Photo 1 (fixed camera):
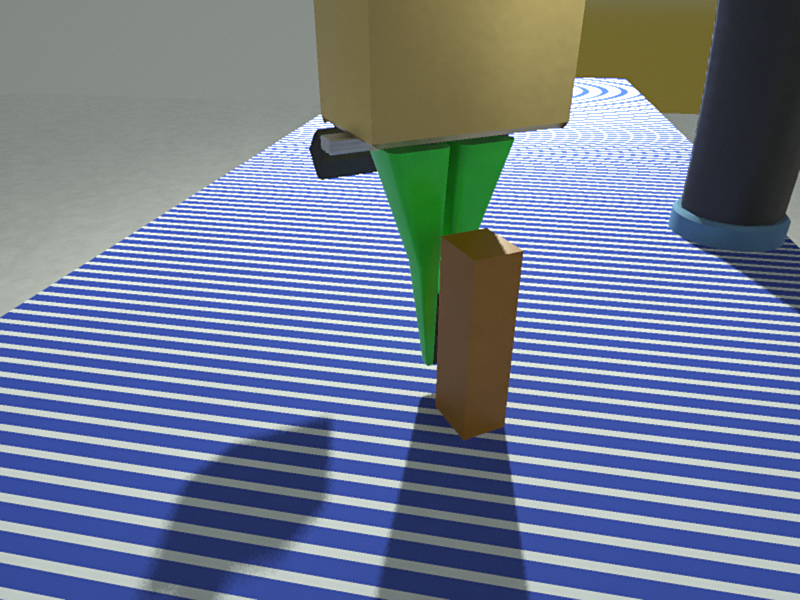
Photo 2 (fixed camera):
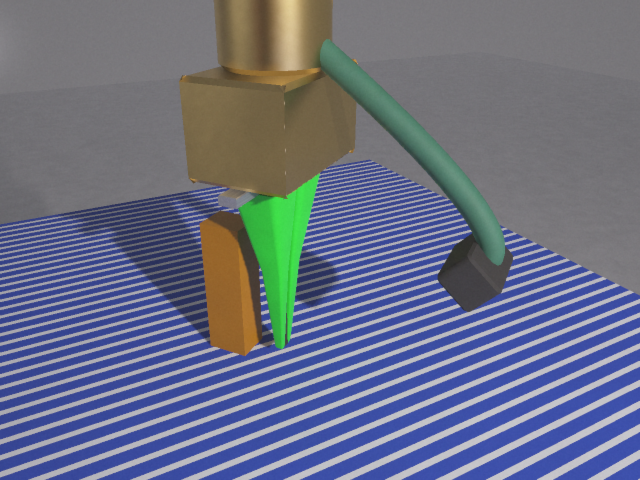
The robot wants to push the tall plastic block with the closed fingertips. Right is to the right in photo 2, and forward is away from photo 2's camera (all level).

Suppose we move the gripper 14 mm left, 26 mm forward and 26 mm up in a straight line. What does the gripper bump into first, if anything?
The tall plastic block
